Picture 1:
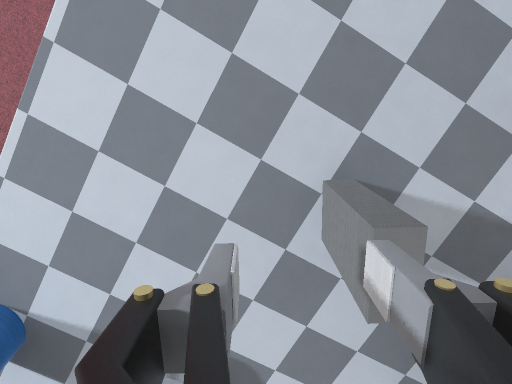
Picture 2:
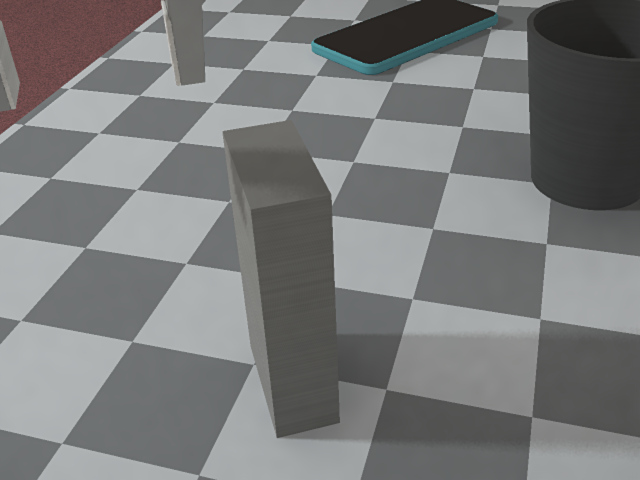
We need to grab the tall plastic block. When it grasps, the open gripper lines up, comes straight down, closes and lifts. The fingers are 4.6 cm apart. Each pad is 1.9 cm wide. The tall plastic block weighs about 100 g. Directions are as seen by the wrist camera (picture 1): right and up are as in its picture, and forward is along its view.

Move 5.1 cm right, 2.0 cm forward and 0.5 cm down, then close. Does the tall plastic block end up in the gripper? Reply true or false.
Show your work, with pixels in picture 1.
Open fingertips: [360, 266] and [466, 264]
Their height above the table: 10.6 cm
Way in: clear.
Between the pads: nothing. They close 0.6 cm short of it.
Answer: false

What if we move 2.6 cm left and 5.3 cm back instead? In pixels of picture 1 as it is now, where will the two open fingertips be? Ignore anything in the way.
[85, 338] and [331, 332]

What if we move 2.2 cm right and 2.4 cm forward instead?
[291, 252] and [394, 250]

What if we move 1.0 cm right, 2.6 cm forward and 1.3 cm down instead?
[264, 280] and [366, 278]

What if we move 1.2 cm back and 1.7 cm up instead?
[236, 221] and [377, 218]

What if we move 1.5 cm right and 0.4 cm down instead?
[280, 278] and [405, 275]

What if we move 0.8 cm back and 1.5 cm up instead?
[237, 228] and [372, 226]
